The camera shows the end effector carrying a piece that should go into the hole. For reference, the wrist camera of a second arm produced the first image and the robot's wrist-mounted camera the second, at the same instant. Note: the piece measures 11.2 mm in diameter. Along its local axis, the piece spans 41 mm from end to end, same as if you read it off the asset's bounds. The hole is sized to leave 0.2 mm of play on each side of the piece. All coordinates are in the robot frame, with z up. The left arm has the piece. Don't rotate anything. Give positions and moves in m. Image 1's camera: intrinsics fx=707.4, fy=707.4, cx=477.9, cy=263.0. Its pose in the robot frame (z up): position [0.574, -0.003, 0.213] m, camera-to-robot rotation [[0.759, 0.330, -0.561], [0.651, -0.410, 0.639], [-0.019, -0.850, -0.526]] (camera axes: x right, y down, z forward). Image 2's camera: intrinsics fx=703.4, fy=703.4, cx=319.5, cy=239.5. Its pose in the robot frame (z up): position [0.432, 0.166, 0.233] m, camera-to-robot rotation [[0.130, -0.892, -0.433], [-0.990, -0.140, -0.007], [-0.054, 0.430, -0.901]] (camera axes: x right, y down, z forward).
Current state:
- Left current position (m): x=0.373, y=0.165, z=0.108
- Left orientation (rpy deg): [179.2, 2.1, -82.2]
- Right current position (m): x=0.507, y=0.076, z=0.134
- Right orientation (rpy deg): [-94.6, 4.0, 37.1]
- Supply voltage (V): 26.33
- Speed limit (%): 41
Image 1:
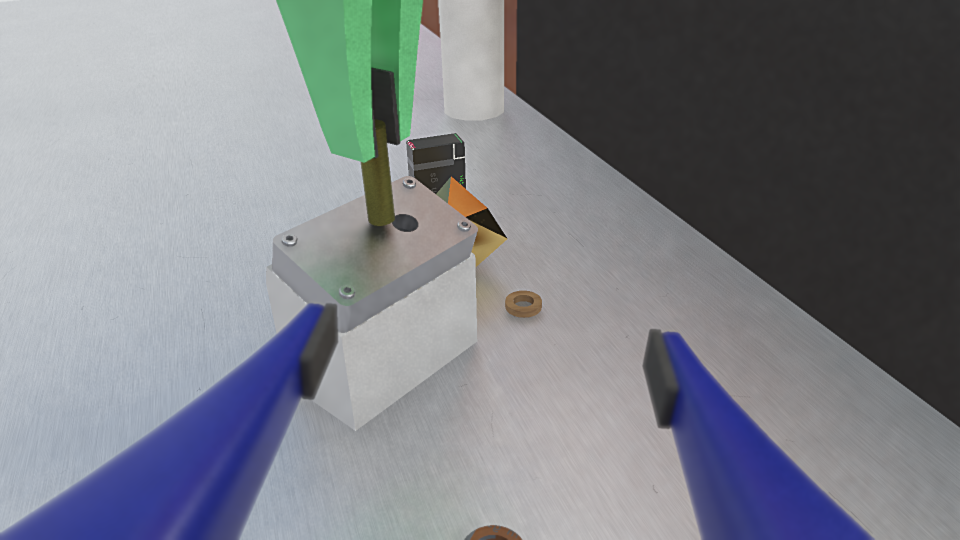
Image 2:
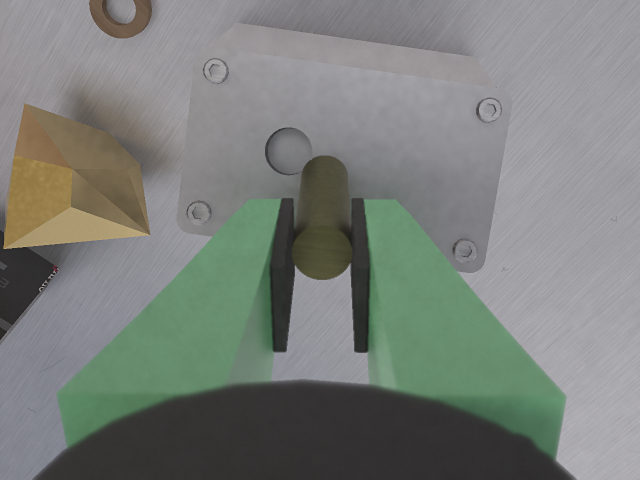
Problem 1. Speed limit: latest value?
41%

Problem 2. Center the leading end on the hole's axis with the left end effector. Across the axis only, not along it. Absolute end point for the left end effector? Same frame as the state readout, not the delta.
x=0.378, y=0.175, z=0.106
